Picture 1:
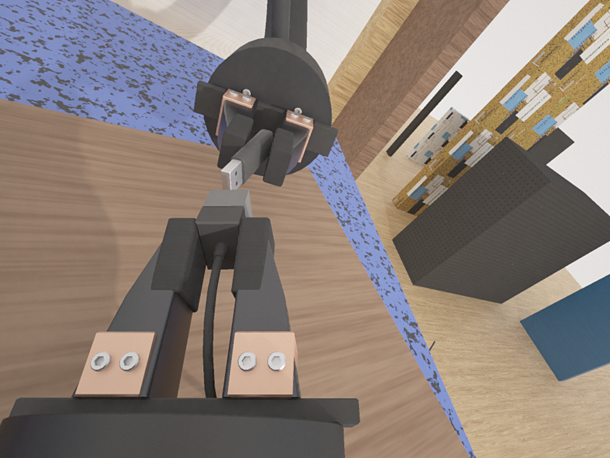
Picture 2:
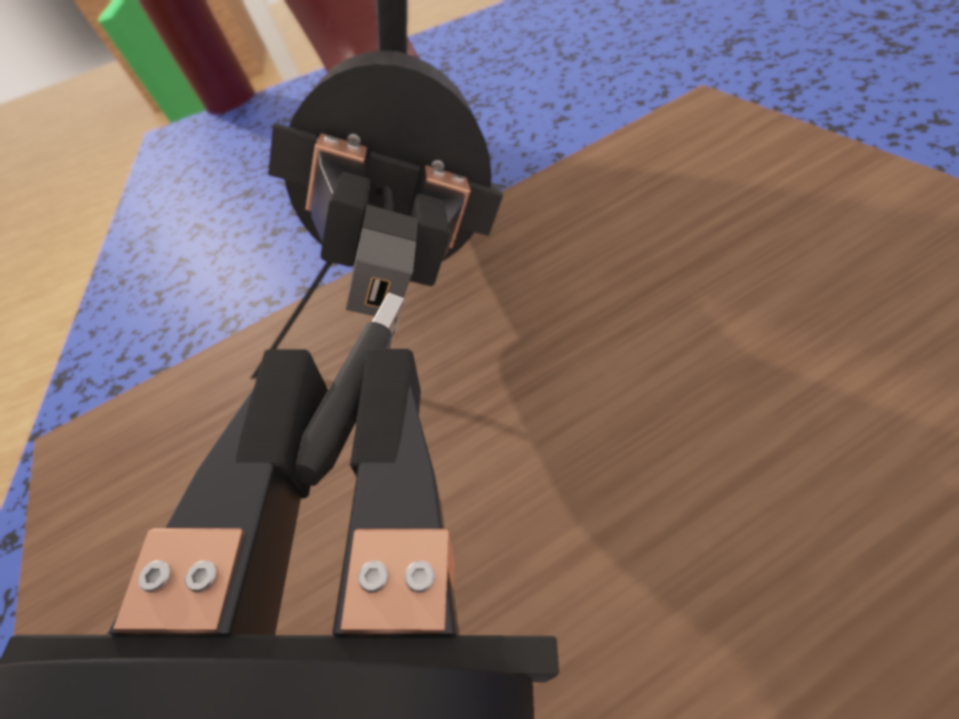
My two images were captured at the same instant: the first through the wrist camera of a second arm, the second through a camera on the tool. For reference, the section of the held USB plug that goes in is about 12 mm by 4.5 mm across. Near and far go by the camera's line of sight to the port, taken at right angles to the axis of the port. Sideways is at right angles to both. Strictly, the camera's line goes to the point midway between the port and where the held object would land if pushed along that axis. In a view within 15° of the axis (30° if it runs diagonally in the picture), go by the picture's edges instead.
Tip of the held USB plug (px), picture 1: (226, 183)
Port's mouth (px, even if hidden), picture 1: (234, 212)
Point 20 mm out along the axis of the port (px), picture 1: (241, 190)
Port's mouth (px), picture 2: (377, 293)
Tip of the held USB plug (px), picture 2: (394, 309)
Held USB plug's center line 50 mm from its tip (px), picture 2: (311, 464)
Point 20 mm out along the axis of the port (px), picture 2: (369, 347)
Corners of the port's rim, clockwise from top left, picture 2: (372, 277), (389, 281), (381, 307), (365, 303)
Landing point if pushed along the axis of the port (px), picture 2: (398, 278)
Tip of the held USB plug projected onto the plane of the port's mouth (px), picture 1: (220, 196)
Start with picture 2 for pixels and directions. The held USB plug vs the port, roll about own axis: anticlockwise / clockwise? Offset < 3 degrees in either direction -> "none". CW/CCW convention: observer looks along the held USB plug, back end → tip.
Anticlockwise
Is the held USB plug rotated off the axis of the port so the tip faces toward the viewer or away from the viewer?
Away
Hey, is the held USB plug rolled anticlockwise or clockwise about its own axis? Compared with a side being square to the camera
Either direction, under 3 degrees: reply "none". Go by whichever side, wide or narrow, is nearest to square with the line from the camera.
Anticlockwise
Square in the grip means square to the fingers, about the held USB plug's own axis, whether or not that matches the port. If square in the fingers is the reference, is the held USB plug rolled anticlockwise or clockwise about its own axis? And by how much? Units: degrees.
Clockwise, 15 degrees
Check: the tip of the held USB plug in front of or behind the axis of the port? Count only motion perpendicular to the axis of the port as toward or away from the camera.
In front
